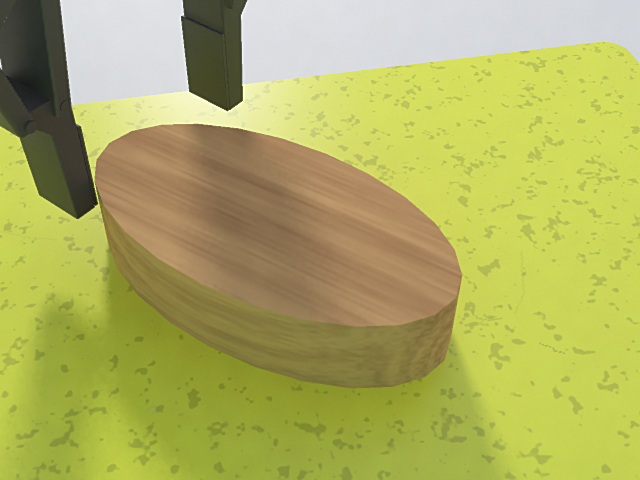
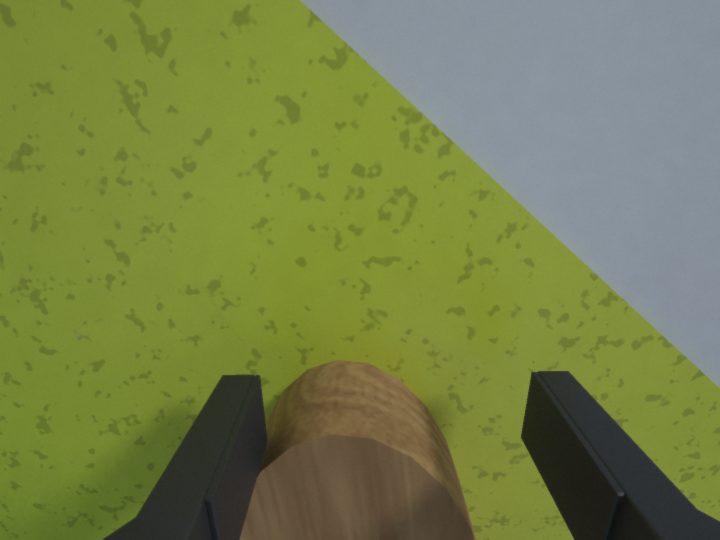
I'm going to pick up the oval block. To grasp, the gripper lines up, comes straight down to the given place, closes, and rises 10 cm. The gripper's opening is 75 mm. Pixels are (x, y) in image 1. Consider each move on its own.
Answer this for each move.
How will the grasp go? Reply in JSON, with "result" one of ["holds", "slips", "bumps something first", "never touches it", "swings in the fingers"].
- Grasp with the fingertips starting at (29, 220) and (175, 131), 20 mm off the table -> {"result": "slips"}
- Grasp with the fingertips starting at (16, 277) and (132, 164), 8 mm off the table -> {"result": "slips"}
